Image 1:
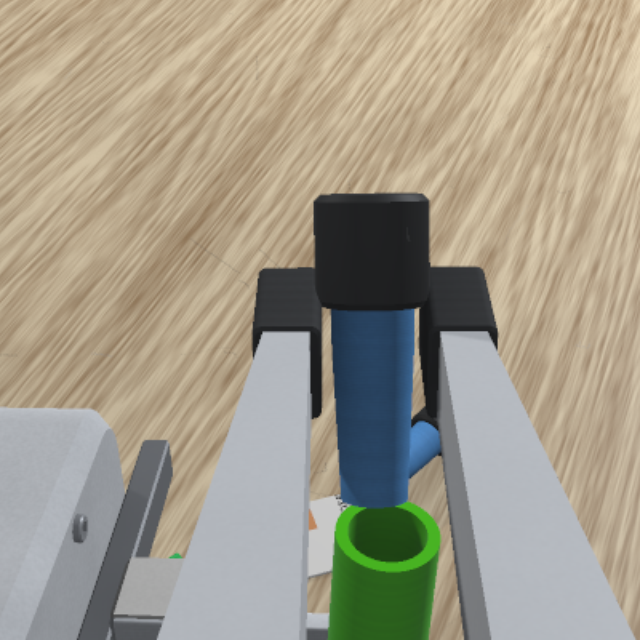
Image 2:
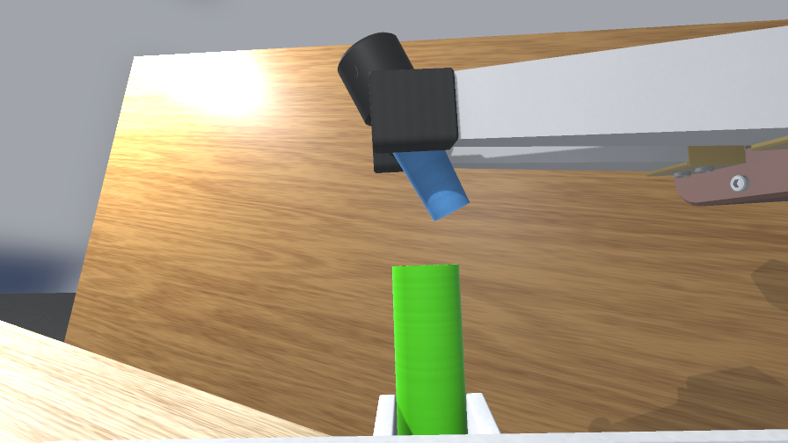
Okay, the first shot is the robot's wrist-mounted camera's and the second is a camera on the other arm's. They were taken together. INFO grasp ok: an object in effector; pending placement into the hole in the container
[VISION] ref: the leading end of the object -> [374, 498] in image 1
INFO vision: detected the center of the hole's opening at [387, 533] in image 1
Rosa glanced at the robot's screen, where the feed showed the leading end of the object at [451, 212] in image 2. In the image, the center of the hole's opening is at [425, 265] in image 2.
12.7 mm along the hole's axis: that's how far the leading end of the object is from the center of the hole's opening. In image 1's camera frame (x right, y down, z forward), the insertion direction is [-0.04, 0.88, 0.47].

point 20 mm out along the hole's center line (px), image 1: [397, 430]
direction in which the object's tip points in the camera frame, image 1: [0.01, 1.00, 0.03]
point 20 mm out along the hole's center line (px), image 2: [421, 185]
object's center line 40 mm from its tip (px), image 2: [374, 68]
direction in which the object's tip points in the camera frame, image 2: [0.47, 0.88, -0.02]
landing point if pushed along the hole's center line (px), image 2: [454, 264]
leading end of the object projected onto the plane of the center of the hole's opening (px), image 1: [368, 563]

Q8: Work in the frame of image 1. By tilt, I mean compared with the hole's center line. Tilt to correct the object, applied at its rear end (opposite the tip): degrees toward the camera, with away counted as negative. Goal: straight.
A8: 26°

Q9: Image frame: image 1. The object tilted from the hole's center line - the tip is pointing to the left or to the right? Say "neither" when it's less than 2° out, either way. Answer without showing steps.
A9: right

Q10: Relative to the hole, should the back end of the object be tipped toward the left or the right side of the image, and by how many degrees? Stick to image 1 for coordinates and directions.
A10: Toward the right side, 6 degrees

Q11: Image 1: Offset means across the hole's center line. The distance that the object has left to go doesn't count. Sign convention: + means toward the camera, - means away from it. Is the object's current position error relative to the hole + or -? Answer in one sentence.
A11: The error is +.
